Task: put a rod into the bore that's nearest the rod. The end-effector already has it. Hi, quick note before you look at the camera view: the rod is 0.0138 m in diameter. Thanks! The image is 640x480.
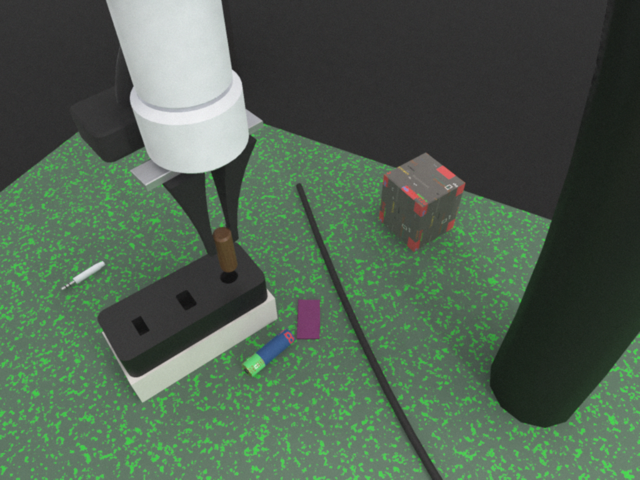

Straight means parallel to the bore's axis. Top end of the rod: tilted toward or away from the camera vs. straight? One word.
toward
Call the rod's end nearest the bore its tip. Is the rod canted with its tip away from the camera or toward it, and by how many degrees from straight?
Tip away from the camera, 6.3°
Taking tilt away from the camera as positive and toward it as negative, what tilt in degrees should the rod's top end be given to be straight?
+6.3°
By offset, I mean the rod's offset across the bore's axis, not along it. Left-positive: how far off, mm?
-2.1 mm
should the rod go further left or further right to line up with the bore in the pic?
further left
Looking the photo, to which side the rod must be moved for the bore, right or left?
Left
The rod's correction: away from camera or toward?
Away from the camera.
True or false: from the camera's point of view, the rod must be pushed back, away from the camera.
True
